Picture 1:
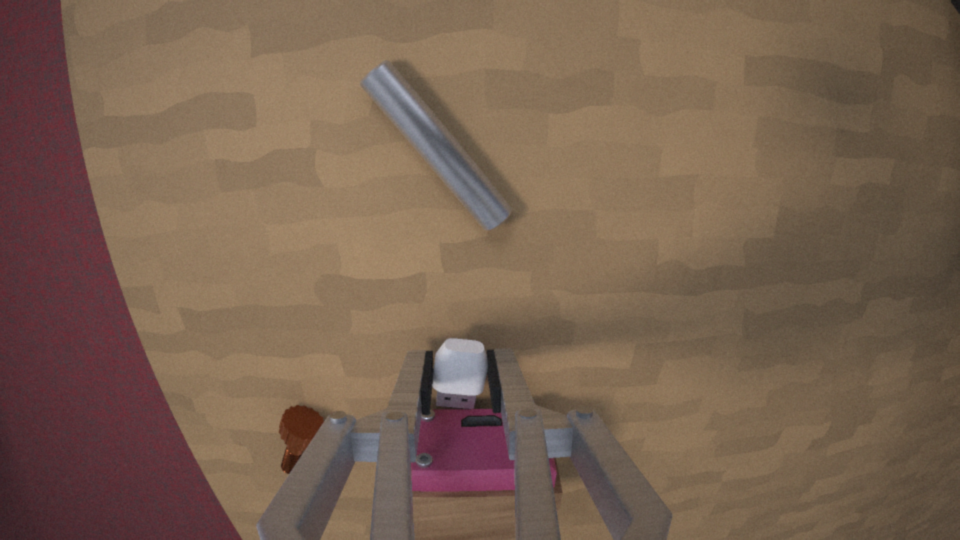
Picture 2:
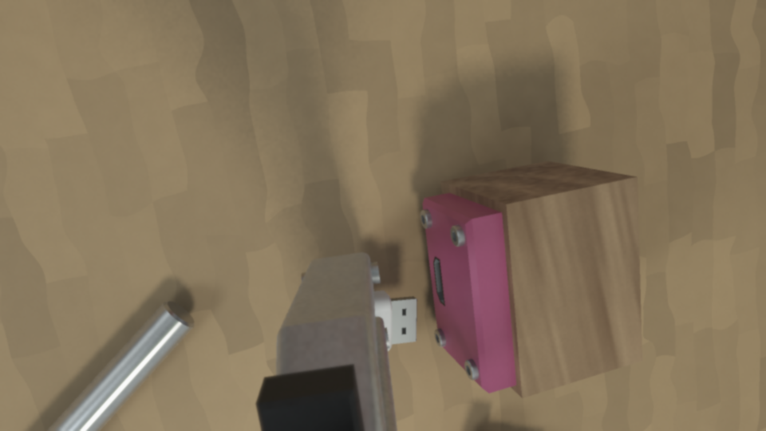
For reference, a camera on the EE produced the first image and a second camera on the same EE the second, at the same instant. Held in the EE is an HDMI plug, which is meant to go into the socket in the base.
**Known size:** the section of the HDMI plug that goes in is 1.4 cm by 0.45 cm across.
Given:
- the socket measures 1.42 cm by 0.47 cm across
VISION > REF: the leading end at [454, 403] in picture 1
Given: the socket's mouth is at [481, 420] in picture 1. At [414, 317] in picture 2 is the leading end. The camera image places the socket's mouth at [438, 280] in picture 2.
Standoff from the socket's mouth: 9.7 mm
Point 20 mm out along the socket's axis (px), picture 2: [379, 294]
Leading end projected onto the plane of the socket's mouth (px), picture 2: [442, 310]
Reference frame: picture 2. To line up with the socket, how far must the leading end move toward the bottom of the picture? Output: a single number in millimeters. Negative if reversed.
-9.5
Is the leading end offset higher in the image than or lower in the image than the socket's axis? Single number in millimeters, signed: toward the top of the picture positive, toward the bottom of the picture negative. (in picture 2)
-9.5
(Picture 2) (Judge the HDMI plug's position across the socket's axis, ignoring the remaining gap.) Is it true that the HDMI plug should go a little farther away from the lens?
No
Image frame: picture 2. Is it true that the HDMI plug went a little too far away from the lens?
Yes
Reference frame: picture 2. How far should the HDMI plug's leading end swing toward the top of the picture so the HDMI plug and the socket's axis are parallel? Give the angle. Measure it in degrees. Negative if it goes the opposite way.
8
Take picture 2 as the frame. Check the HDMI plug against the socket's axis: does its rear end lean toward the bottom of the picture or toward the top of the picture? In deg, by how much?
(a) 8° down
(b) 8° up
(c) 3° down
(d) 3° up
b
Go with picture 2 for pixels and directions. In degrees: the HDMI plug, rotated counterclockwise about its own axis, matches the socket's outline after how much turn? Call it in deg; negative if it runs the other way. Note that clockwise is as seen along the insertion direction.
-1
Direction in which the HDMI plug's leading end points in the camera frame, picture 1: [-0.15, 0.88, 0.44]
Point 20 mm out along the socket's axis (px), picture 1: [482, 381]
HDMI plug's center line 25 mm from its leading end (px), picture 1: [463, 350]
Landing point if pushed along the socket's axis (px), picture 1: [455, 422]
